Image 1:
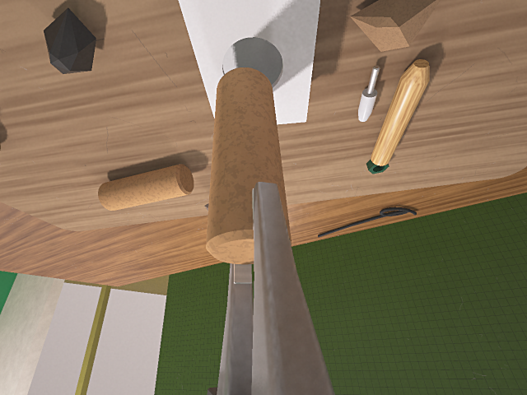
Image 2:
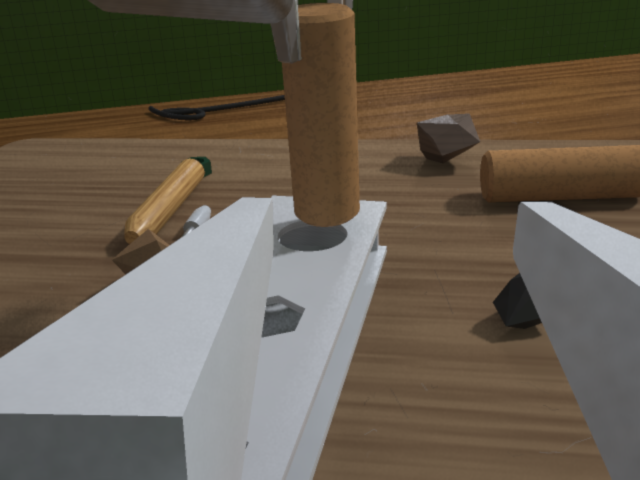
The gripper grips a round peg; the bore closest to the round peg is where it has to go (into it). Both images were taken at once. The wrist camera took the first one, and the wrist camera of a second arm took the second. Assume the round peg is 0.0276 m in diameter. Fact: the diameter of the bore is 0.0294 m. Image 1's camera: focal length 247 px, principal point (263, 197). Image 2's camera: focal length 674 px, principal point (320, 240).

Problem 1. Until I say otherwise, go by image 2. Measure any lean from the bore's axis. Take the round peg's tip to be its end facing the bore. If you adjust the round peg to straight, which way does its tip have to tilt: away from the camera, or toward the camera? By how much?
Toward the camera, 2 degrees
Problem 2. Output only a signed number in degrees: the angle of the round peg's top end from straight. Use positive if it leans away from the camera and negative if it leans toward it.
-2
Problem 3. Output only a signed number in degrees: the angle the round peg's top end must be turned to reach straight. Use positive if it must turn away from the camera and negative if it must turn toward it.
2
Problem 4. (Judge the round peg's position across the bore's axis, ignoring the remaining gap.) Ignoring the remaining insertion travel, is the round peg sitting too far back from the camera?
Yes.
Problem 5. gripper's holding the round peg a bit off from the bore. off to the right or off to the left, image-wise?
to the right
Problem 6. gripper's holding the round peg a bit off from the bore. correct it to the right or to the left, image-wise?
to the left
